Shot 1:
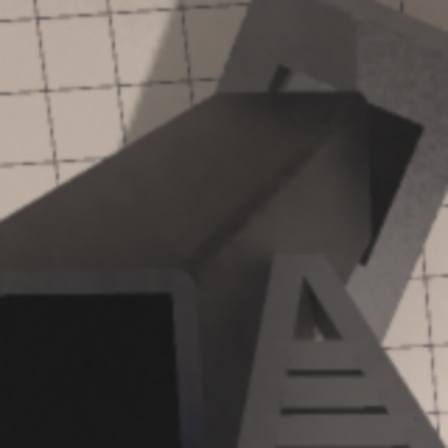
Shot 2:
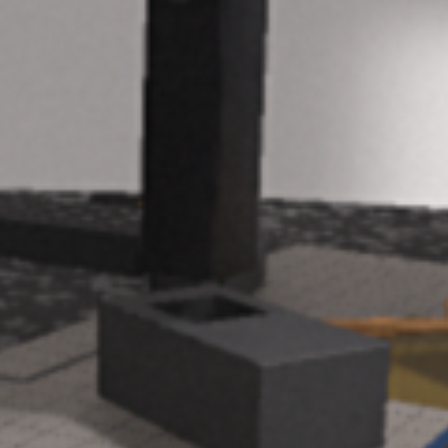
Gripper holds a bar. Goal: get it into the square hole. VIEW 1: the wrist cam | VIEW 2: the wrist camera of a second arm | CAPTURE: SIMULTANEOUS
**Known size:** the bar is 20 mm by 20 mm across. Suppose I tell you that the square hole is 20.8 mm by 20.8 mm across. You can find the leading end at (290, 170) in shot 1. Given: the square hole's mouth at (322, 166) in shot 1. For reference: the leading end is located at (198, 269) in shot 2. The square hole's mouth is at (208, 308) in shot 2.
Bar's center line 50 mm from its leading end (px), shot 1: (193, 270)
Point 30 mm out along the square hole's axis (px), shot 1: (280, 215)
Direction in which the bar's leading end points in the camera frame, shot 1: [0.01, -0.17, 0.99]
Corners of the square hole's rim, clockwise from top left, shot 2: (143, 304), (219, 294), (273, 313), (195, 324)
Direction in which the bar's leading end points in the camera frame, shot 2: [-0.05, 0.96, 0.29]
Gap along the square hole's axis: 9.3 mm
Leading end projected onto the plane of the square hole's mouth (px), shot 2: (197, 310)
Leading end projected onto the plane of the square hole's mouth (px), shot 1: (302, 157)
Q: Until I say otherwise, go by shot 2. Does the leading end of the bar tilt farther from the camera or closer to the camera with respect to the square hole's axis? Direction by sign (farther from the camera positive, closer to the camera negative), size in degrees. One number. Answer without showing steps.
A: 0
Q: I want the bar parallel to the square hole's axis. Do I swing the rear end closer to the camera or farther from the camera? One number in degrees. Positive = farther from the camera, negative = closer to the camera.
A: 0
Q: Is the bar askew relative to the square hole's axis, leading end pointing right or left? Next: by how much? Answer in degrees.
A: 0°
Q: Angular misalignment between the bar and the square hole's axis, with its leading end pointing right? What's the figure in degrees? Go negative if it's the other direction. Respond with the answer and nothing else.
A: 0
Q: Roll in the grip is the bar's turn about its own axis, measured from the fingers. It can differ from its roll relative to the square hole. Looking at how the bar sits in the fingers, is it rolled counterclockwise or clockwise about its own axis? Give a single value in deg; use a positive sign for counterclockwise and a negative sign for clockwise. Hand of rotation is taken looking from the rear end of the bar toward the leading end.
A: 0
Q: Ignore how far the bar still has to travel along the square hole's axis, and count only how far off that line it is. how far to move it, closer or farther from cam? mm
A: farther, 1.6 mm
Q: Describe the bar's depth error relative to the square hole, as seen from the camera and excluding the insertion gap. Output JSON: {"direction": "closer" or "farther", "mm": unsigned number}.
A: {"direction": "closer", "mm": 1.6}
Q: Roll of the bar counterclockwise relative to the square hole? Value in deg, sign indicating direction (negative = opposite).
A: 24
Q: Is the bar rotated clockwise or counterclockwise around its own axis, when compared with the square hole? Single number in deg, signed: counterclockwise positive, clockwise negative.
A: 24
